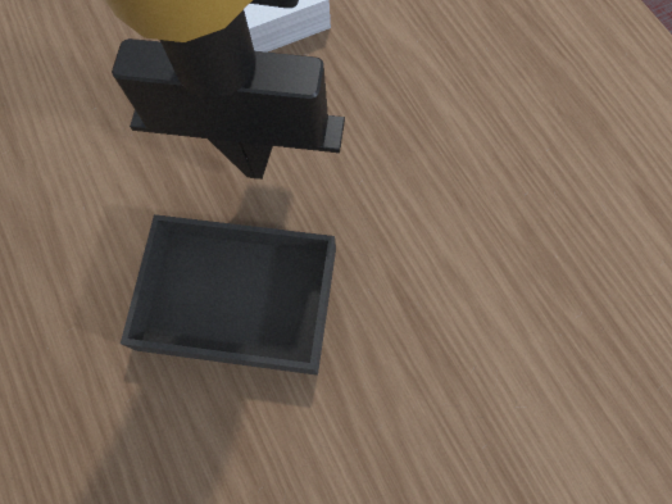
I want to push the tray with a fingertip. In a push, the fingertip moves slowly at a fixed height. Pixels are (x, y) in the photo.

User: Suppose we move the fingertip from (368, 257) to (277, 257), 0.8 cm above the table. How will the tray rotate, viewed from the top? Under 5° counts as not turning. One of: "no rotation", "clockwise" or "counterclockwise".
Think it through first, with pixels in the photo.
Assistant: In the photo, it goes mostly left.
The center of mass is at (236, 295).
The push's line passes above the center of mass.
Pushing left, above the center of mass, turns it counterclockwise.
Answer: counterclockwise
